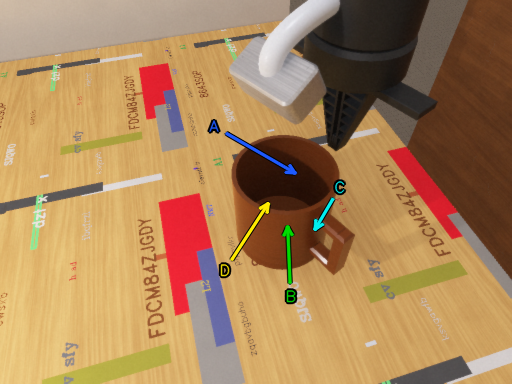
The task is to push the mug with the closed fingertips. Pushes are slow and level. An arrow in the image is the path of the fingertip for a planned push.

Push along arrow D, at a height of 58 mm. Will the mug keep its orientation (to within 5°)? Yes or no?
No
